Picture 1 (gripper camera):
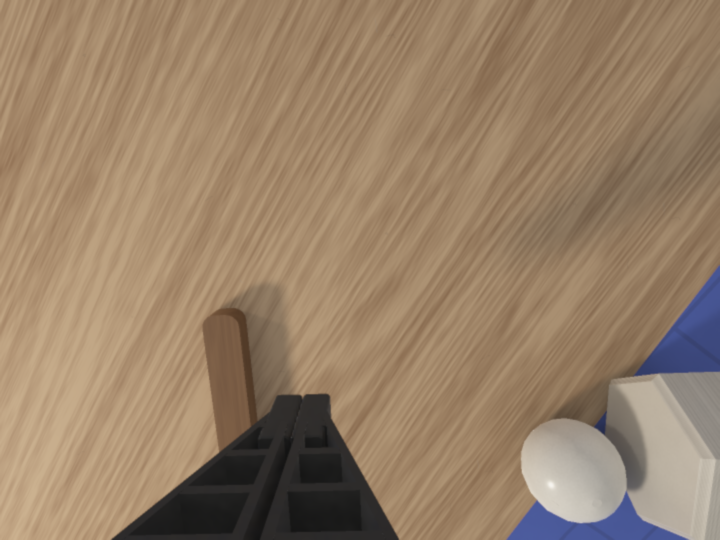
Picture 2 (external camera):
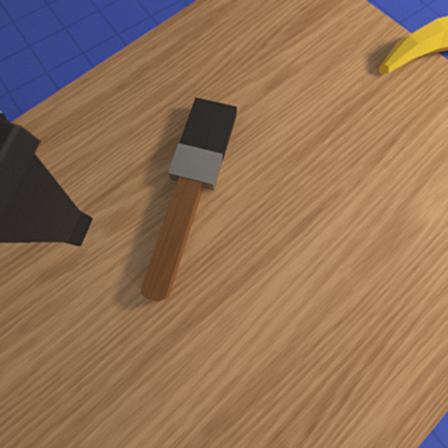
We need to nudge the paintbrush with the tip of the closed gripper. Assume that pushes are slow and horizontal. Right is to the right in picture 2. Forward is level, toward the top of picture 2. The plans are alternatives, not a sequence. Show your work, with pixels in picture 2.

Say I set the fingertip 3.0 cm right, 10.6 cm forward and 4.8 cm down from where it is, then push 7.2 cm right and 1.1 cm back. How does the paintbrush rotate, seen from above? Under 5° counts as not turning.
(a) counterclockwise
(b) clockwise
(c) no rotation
Center of mass: (192, 180)
Path: (158, 117) to (244, 128)
Looking along the push, its line passes 5.3 cm left of the center of mass.
Pushing on the left turns it clockwise.
Answer: b

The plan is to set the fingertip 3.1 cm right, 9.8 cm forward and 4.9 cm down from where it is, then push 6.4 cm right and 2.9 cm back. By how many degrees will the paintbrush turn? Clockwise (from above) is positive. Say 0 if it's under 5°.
Center of mass: (192, 180)
Path: (159, 126) to (236, 157)
Looking along the push, its line passes 3.3 cm left of the center of mass.
Pushing on the left turns it clockwise.
Answer: 35

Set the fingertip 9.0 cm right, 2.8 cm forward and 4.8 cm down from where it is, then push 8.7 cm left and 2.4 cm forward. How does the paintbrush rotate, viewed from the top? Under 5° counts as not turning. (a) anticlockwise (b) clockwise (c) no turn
Center of mass: (192, 180)
Path: (231, 205) to (120, 176)
Looking along the push, its line passes 1.1 cm left of the center of mass.
Pushing on the left turns it clockwise.
Answer: b

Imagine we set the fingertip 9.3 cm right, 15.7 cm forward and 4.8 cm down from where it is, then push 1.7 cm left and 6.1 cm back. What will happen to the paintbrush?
Center of mass: (192, 180)
Path: (233, 67) to (213, 126)
Looking along the push, its line passes 0.3 cm left of the center of mass.
That leaves almost no lever to turn it.
Answer: It slides along with almost no turn.

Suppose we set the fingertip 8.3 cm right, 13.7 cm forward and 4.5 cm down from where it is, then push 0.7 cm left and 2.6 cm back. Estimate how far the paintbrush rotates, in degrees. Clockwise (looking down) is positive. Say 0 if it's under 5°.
Center of mass: (192, 180)
Path: (222, 83) to (213, 108)
Looking along the push, its line passes 0.1 cm right of the center of mass.
That leaves almost no lever to turn it.
Answer: 0
